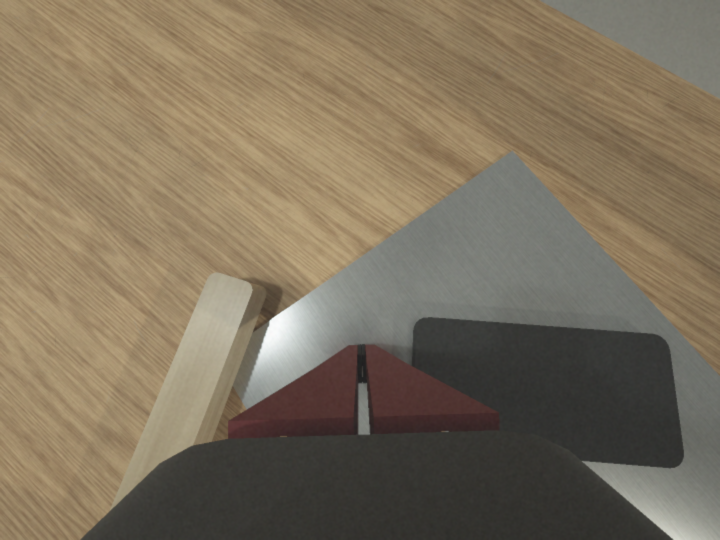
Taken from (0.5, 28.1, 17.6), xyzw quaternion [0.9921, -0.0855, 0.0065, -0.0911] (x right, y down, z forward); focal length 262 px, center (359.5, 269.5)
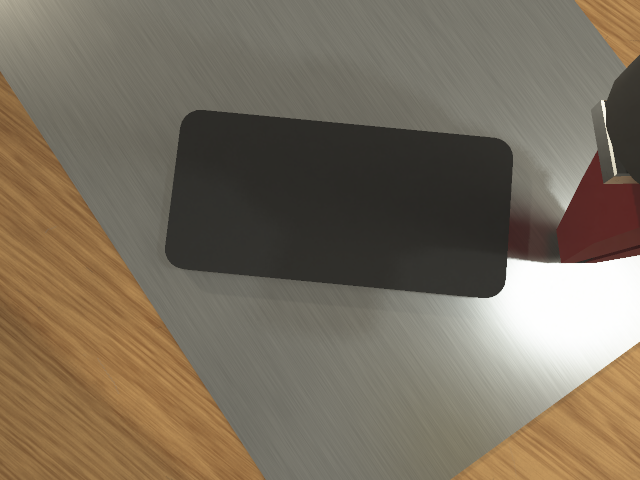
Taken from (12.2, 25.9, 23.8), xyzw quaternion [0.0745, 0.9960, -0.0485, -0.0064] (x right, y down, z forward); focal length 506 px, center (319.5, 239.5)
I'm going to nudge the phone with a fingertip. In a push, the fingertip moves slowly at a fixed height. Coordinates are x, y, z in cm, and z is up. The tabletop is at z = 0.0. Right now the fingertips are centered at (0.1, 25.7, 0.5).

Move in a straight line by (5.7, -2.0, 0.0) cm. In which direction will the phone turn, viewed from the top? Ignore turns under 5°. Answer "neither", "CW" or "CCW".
neither
